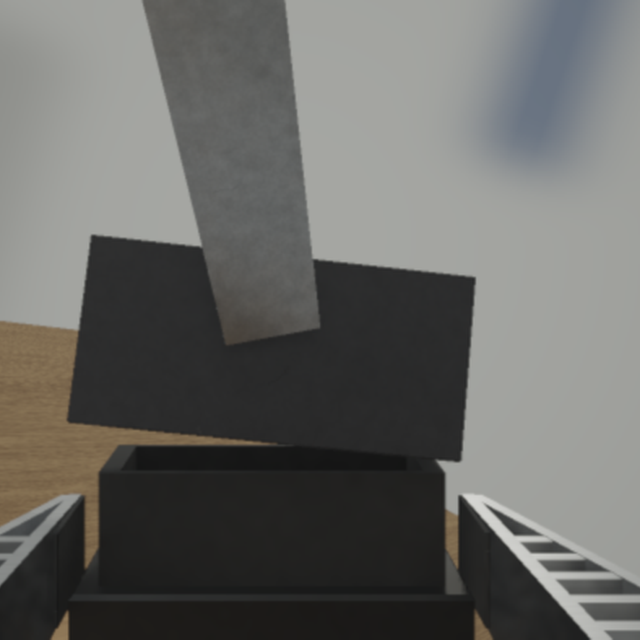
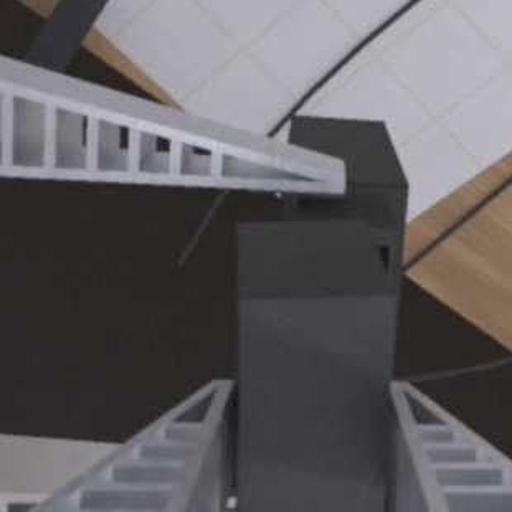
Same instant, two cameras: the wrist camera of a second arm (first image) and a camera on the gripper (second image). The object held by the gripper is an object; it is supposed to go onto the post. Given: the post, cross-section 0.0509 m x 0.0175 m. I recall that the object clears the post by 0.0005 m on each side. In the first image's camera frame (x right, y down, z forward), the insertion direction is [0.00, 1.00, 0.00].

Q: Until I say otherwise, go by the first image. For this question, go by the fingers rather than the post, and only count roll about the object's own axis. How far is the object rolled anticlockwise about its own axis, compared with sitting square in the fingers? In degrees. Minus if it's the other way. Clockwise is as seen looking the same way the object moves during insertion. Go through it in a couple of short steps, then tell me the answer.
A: Across its leading end, its midline runs from (79, 415) to (442, 452)
Square in the fingers, that would run from (79, 415) to (442, 452)
So it's rolled about 0°
Answer: 0

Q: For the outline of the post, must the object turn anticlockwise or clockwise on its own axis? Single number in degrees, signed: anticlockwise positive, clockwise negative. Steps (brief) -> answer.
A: Across its leading end, its midline runs from (79, 415) to (442, 452)
Matched to the post, that would run from (80, 414) to (444, 453)
So it's rolled about 3° anticlockwise
Answer: -3

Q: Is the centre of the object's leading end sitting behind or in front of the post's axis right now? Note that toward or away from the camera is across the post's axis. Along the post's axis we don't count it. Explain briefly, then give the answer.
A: The first image: leading end at (262, 434), post at (271, 457)
The second image: leading end at (298, 369), post at (335, 365)
Let g be the gap along the axis, d the offset away from the first image's camera, and s the offset to the right in the first image
s ≈ -1.4 mm
In the first image it looks 3.4 mm out along the axis: 0.97 g + 0.25 d = 3.4
In the second image it looks -6.4 mm across the axis (right is positive): 0.99 d - 0.1 s = -6.4
Solving: g = 5.2 mm, d = -6.6 mm
Answer: In front

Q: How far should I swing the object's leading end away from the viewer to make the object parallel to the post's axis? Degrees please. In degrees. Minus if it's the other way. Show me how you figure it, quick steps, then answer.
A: If it were straight, the object would be seen about 77° from end-on
It's seen about 84° from end-on
Its rear end leans 84 - 77 = 7° away from the viewer, so its leading end points toward the viewer
Answer: 7

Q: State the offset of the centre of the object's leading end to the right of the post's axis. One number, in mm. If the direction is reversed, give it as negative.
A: -1.4

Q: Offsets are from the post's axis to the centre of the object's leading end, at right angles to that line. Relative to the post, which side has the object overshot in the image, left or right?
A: Left

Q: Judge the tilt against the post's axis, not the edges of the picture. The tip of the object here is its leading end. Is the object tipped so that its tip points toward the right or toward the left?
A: Its tip points toward the left.

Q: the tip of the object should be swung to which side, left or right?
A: right
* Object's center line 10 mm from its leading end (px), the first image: (269, 366)
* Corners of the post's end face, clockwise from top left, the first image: (118, 444), (424, 444), (445, 472), (97, 472)
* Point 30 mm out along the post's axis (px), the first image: (271, 265)
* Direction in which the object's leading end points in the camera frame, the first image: [-0.10, 0.99, -0.11]
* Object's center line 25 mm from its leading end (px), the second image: (312, 467)
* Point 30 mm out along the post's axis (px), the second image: (339, 461)
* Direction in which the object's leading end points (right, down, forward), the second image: [-0.13, -0.27, 0.95]
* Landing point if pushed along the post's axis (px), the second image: (298, 355)
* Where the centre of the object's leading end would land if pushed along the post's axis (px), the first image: (262, 468)
